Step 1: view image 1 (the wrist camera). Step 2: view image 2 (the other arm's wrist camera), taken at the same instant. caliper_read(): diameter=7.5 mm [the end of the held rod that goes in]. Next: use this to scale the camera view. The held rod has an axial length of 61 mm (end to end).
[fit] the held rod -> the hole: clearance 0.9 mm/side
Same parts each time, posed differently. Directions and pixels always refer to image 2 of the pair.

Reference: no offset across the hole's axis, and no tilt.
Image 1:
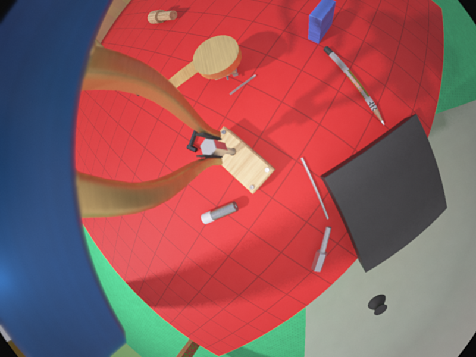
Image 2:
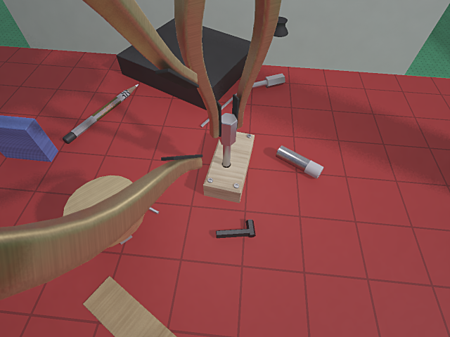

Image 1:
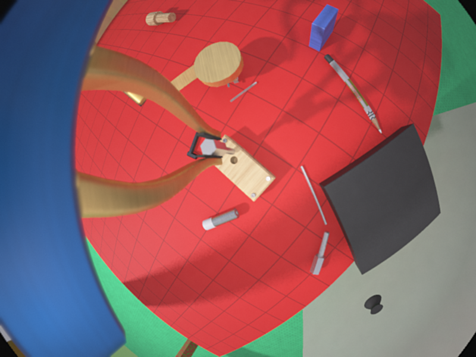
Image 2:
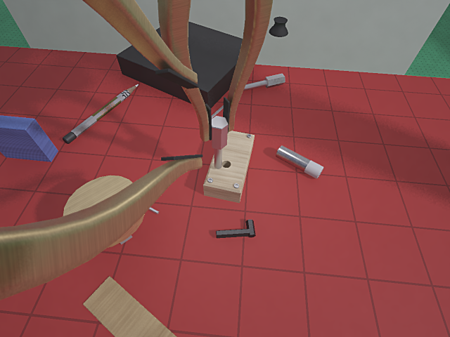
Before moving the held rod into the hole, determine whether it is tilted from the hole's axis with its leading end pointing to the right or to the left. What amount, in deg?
Left, 0.6 deg
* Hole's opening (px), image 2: (226, 164)
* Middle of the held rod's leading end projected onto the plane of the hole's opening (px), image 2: (218, 168)
